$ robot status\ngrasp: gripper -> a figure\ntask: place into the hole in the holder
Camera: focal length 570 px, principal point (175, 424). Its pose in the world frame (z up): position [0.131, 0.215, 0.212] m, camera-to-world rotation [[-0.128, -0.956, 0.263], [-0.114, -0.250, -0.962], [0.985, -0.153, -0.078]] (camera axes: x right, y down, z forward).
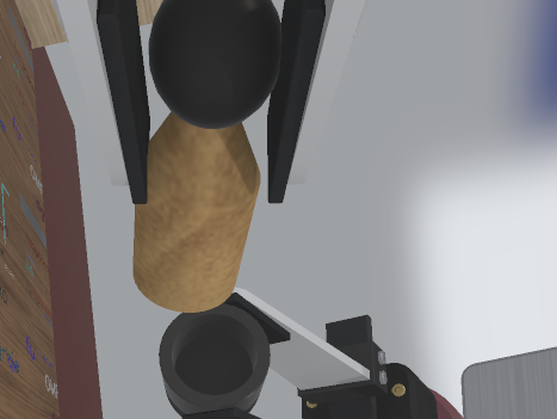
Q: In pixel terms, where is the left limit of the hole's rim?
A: (171, 354)
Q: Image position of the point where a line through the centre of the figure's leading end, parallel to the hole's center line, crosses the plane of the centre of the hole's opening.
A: (188, 330)
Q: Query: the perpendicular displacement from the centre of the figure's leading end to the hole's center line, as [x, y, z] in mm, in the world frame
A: [-7.1, -0.6, 5.6]
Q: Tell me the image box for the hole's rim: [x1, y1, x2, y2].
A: [172, 314, 257, 394]
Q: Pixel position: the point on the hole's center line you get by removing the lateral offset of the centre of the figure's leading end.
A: (217, 303)
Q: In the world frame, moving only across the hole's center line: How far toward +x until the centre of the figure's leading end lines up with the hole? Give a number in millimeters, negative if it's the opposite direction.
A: -7.1
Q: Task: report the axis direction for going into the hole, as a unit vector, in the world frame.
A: [0.04, -1.00, -0.06]
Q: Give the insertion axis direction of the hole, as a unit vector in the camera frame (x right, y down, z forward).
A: [0.05, 0.22, 0.97]
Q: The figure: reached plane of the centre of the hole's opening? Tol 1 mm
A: No
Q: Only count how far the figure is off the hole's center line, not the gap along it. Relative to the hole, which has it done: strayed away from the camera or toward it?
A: away
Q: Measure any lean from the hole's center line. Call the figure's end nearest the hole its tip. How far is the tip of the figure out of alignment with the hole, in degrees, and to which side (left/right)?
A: 8 degrees, left
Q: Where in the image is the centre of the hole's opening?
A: (214, 353)
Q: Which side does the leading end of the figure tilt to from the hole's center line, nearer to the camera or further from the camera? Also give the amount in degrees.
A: 19° nearer
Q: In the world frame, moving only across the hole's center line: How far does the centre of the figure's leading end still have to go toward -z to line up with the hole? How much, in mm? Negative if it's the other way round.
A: -5.6
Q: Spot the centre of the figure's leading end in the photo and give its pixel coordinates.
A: (184, 275)
